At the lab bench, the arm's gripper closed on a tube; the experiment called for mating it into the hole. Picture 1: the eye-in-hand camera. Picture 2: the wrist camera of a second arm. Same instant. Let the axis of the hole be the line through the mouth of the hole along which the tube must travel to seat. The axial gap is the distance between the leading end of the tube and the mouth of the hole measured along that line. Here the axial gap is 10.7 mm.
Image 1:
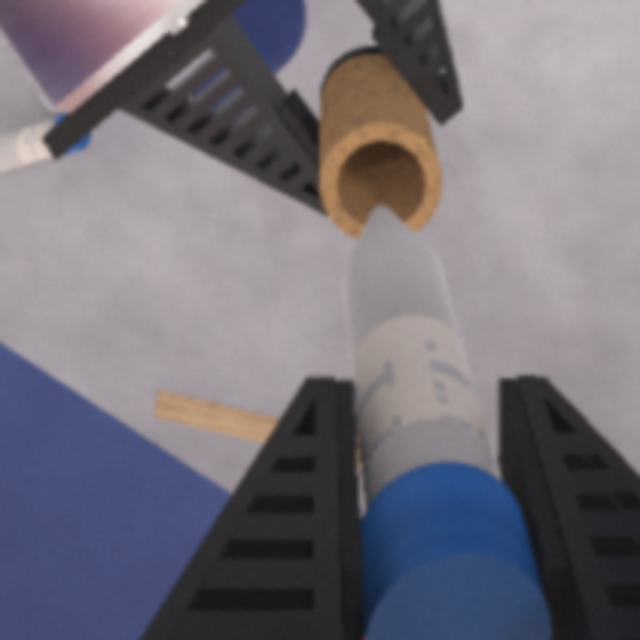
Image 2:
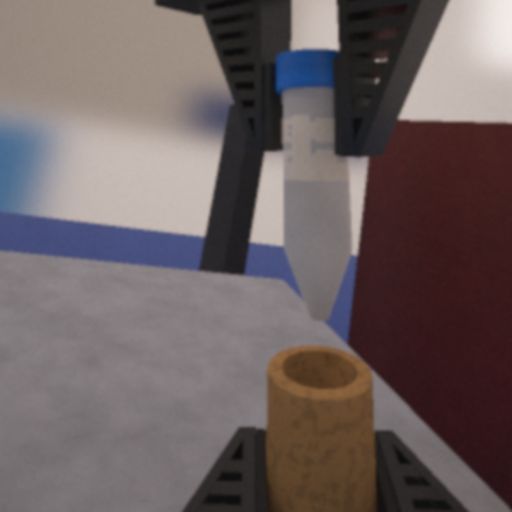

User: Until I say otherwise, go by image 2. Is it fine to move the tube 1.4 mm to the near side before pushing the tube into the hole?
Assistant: No. That move goes the wrong way. Tilt the tube's tail end 4° to the near side, pivoting on its leading end. Shift the tube 1.4 mm to the far side. Then slide it straight in.
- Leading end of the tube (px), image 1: (381, 216)
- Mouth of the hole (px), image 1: (381, 184)
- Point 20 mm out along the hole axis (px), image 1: (390, 260)
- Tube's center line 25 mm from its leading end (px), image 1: (403, 339)
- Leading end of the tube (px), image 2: (319, 318)
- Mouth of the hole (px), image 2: (319, 368)
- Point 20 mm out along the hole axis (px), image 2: (318, 272)
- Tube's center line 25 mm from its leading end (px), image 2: (316, 201)
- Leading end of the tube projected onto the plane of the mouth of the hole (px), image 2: (320, 371)
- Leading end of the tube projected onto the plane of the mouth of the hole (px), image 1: (376, 179)
